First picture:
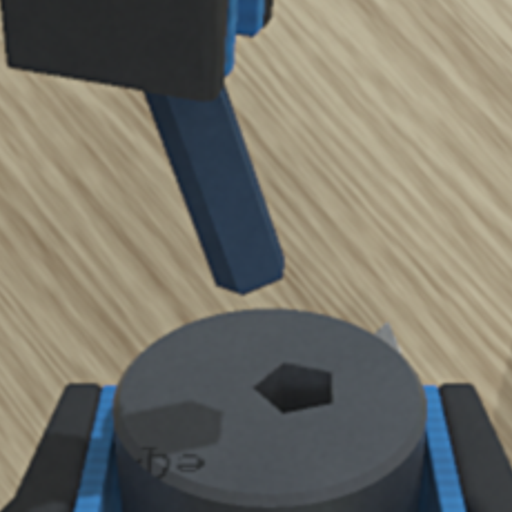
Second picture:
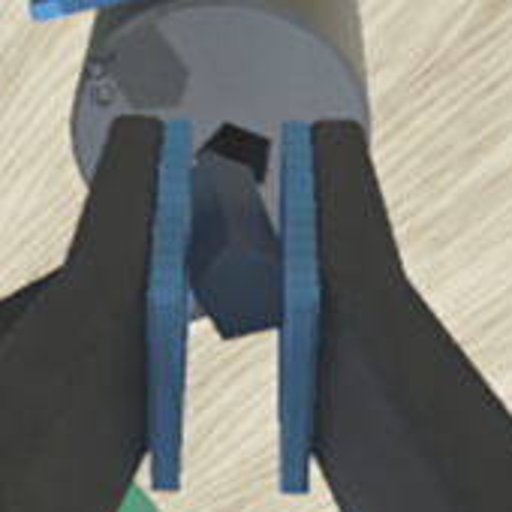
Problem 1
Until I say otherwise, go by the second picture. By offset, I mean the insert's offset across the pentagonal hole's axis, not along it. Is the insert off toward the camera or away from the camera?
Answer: toward the camera
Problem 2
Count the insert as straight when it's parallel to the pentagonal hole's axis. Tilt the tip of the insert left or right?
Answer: Right
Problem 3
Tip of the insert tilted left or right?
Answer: Left
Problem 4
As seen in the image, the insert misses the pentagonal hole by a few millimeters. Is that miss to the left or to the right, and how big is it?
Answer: To the left, 1.6 mm
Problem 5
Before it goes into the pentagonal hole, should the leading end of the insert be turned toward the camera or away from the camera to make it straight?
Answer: toward
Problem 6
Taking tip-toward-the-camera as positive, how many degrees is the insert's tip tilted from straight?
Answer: -20 degrees
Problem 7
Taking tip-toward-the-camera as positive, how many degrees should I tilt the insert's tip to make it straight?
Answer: 20 degrees
